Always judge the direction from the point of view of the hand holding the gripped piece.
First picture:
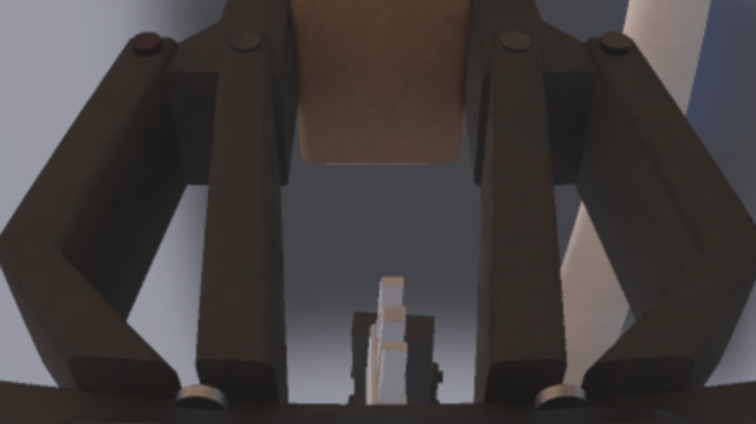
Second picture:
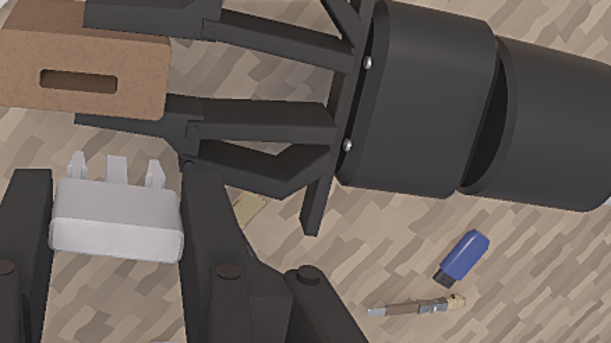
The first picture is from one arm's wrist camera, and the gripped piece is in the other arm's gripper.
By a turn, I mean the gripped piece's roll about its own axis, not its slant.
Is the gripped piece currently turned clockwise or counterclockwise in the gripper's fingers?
Clockwise

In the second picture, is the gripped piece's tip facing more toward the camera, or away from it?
Away
